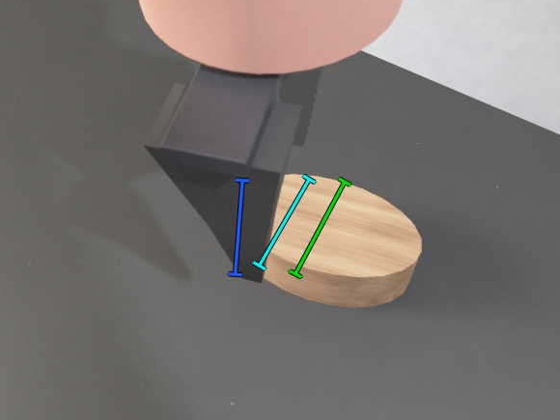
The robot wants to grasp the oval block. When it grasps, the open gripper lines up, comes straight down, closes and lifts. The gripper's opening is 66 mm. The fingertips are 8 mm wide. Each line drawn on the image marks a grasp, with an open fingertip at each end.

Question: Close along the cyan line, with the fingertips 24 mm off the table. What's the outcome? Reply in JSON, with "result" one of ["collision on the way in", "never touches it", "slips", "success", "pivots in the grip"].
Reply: {"result": "success"}
